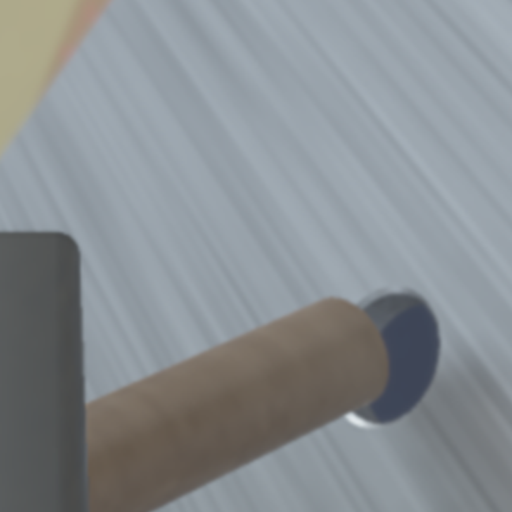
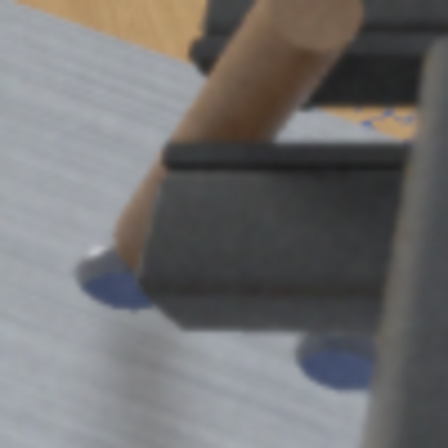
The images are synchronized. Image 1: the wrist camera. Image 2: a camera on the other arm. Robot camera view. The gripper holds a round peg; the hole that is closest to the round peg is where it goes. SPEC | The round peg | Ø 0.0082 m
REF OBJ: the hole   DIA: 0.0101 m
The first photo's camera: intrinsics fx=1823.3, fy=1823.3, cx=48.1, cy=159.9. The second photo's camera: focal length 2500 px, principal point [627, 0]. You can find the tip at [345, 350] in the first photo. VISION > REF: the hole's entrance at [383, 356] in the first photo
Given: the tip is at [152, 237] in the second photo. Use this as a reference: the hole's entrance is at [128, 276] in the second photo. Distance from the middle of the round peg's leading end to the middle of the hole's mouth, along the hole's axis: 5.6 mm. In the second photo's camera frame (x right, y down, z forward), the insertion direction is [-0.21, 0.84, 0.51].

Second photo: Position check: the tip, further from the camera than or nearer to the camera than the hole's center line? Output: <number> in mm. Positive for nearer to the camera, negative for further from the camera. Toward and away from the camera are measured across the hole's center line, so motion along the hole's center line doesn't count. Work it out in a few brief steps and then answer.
The second photo: tip at [152, 237], hole at [128, 276]
The first photo: tip at [345, 350], hole at [383, 356]
Let g be the gap along the axis, d the offset away from the second photo's camera, and s the offset to the right in the second photo
s ≈ 1.9 mm
In the second photo it looks 4.2 mm out along the axis: 0.78 g + 0.63 d = 4.2
In the first photo it looks 0.6 mm across the axis (down is positive): -0.99 d + 0.1 s = 0.6
Solving: g = 5.7 mm, d = -0.4 mm
Answer: 0.4
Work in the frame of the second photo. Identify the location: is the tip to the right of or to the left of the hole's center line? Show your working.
Tip at [152, 237], hole at [128, 276]
Gap along the axis ≈ 5.6 mm
Pushed straight in, it lands at [146, 280]
Its miss has a component of 18.6 px to the right
Scale that way ≈ 9.81 px/mm
Offset = 18.6 / 9.81 = 1.9 mm
Answer: Right
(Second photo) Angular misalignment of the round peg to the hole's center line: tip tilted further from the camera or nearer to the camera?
Further
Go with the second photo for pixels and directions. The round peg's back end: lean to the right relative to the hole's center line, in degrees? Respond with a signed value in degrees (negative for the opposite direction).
10
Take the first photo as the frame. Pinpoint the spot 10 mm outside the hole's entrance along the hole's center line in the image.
[289, 321]
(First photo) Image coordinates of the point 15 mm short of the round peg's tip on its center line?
[194, 421]
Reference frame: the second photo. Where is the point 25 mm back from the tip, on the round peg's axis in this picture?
[212, 152]
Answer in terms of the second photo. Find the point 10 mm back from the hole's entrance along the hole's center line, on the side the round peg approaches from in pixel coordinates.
[139, 199]
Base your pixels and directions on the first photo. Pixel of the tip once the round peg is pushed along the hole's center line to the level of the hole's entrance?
[397, 370]
